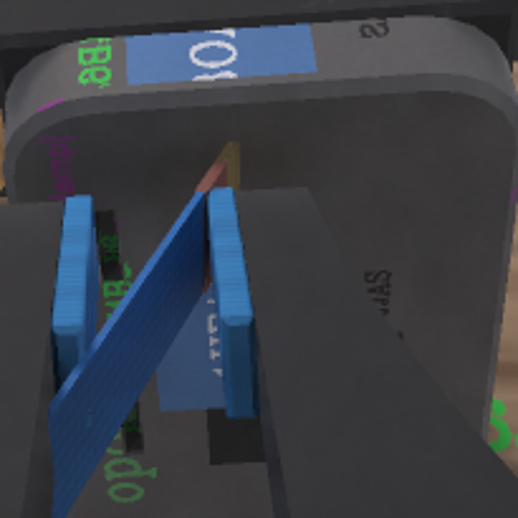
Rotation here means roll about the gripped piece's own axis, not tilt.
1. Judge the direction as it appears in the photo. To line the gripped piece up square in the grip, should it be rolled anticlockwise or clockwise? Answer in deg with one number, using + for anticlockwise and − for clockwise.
4

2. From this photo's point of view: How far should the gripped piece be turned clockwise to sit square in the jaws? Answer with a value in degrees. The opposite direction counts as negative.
-4

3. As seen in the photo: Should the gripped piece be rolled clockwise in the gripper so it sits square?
No
